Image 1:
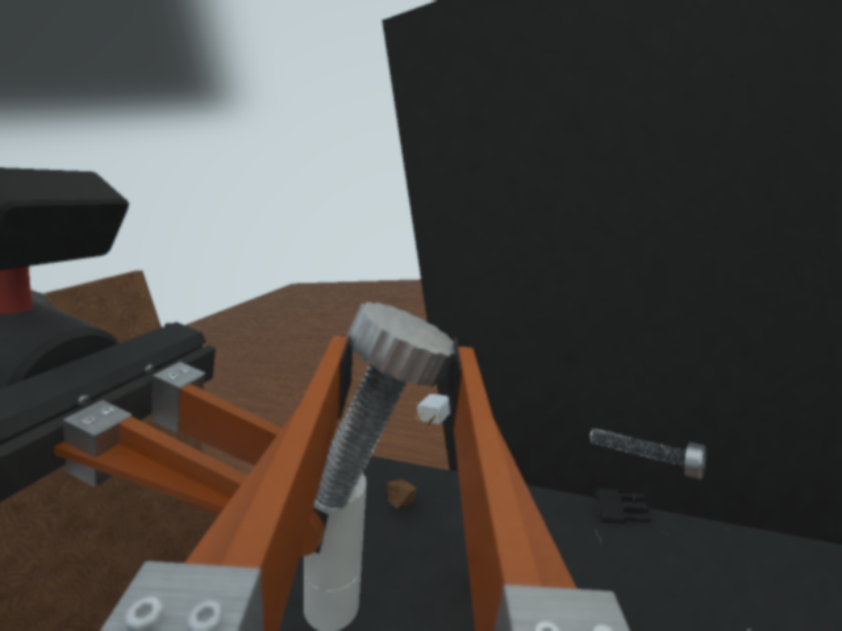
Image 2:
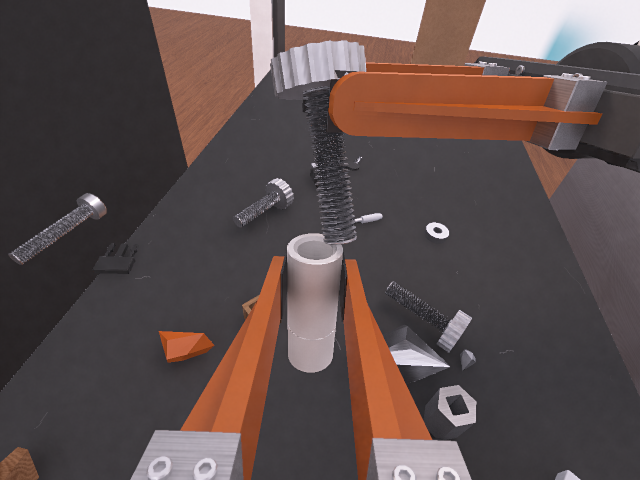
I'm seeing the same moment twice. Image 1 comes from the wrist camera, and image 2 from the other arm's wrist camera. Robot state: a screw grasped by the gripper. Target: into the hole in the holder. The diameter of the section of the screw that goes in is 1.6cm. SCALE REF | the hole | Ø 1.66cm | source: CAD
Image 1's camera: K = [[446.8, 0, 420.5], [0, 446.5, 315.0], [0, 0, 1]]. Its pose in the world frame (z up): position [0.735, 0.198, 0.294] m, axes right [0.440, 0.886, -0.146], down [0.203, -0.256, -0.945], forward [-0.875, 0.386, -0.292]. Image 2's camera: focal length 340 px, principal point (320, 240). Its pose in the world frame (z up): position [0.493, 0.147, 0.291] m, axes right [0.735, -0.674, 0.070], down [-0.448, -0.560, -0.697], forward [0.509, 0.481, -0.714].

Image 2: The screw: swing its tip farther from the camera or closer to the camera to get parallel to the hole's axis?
farther
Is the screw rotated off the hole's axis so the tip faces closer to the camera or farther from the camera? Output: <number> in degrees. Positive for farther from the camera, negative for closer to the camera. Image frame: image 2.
-17
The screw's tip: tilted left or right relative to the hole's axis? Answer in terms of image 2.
right
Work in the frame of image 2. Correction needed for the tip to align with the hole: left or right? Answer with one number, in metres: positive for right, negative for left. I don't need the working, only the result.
-0.0113
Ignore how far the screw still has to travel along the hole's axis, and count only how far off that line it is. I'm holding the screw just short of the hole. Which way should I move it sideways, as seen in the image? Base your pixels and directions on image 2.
Left.
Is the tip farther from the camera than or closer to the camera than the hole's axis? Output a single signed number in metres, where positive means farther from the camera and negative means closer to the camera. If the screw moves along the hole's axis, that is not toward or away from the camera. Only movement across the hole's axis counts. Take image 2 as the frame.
0.0032
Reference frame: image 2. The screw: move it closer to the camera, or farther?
Closer
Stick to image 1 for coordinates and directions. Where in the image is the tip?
(328, 496)
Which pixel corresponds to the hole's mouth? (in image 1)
(335, 482)
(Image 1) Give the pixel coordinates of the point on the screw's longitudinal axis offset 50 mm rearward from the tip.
(379, 390)
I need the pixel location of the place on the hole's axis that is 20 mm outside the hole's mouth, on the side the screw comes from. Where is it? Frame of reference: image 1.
(337, 442)
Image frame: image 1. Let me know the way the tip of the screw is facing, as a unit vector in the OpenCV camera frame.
[-0.43, 0.88, 0.23]
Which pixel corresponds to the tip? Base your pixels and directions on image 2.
(340, 240)
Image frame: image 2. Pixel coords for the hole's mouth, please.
(315, 247)
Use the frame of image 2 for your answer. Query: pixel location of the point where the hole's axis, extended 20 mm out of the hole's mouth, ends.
(317, 207)
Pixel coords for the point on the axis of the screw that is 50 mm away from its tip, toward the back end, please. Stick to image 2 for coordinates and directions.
(325, 126)
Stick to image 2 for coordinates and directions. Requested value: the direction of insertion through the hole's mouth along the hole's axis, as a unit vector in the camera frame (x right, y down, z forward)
[-0.04, 0.85, 0.53]
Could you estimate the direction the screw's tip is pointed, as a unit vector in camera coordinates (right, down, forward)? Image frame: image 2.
[0.14, 0.96, 0.24]
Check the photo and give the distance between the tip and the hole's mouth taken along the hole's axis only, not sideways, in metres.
0.0027 m
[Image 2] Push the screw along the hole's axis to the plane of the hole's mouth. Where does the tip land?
(339, 245)
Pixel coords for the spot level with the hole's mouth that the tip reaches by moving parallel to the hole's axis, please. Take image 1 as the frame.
(328, 502)
